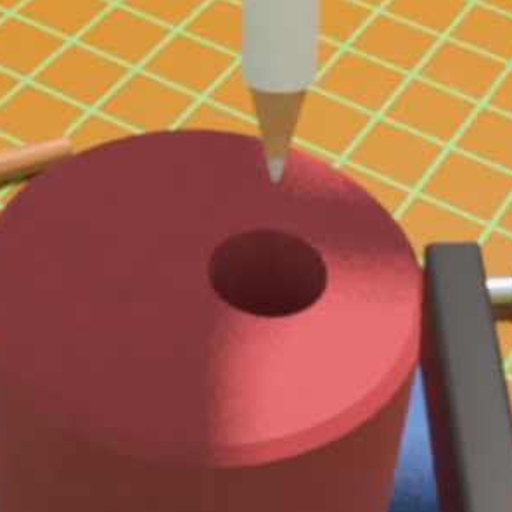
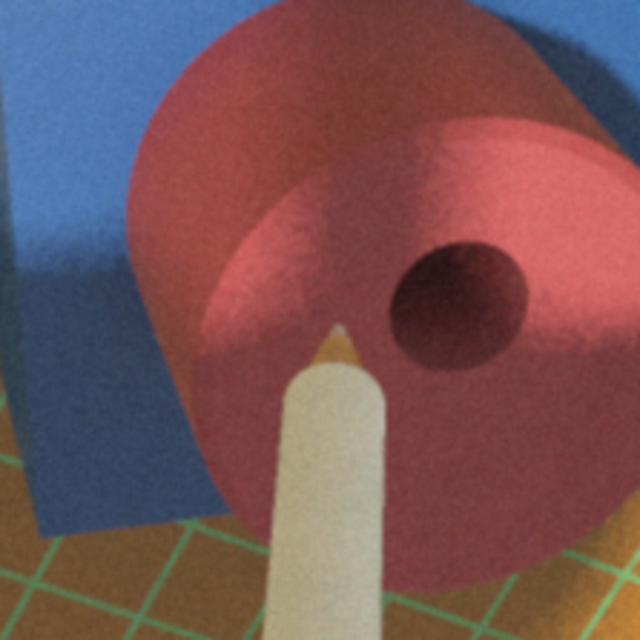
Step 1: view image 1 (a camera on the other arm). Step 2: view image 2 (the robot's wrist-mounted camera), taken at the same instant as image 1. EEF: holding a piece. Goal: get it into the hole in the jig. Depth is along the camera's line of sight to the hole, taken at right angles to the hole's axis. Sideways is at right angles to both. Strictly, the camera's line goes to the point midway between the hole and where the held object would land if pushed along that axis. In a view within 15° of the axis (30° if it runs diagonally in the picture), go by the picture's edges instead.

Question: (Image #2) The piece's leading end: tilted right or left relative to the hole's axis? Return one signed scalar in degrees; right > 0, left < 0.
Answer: 15
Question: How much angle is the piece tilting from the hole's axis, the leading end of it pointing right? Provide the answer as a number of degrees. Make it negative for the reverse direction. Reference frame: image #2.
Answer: 15
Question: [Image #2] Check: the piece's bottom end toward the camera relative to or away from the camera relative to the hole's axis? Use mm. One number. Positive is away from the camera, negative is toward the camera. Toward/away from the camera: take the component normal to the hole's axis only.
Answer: -6
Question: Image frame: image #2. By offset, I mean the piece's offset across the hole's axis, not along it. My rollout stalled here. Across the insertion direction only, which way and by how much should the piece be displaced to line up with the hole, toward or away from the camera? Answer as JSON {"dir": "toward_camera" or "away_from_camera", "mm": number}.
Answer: {"dir": "away_from_camera", "mm": 6}
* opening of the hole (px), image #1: (267, 272)
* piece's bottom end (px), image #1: (275, 179)
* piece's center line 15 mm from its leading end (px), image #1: (279, 55)
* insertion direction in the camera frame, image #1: [-0.08, 0.79, 0.61]
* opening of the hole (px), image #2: (459, 307)
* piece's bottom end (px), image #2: (338, 328)
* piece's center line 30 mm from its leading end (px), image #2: (327, 528)
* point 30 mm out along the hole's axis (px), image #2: (567, 475)
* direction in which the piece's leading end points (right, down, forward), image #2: [-0.01, -0.55, 0.84]
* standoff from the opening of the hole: 3 mm
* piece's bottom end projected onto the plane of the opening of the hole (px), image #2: (331, 314)
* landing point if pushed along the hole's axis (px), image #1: (273, 197)
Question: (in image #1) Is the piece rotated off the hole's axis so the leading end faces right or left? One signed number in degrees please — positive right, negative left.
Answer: 4
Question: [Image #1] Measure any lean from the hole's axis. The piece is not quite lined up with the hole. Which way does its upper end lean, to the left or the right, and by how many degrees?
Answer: To the left, 4°
